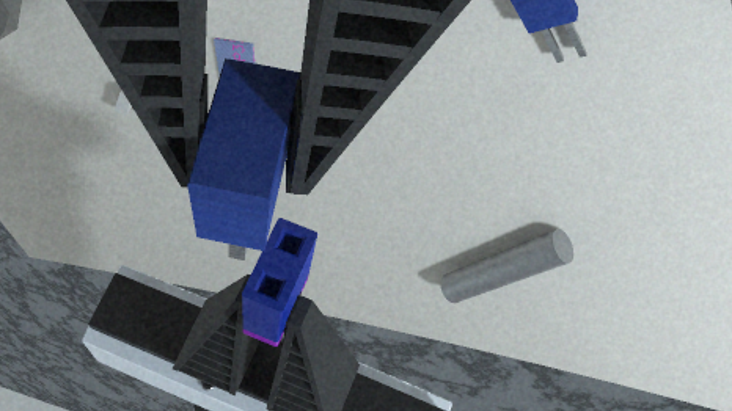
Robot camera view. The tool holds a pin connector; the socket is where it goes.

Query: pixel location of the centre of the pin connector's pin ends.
(244, 227)

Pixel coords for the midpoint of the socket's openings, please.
(280, 263)

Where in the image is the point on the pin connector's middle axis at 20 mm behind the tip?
(245, 190)

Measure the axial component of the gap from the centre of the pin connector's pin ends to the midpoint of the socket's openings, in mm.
6.5 mm

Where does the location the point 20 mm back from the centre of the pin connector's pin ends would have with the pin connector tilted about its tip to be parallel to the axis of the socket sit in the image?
(244, 180)

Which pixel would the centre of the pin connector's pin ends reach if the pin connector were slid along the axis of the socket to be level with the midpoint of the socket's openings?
(244, 240)

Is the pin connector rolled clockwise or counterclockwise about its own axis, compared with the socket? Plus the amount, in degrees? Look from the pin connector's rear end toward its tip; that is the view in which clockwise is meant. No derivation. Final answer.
counterclockwise, 11°

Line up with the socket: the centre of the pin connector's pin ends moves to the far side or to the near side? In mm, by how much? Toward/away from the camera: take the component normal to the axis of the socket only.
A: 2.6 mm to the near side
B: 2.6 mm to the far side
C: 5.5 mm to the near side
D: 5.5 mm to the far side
C

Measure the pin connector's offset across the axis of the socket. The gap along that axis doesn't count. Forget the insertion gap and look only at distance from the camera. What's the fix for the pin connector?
Move it toward the camera.

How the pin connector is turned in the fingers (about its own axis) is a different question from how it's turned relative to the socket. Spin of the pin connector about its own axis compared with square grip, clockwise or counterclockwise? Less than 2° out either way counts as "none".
clockwise

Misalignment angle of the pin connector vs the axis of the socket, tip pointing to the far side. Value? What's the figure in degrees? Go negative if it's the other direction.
6

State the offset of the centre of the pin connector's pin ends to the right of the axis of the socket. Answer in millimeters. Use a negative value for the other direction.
-8.7

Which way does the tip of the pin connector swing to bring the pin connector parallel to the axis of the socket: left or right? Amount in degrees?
right, 1°
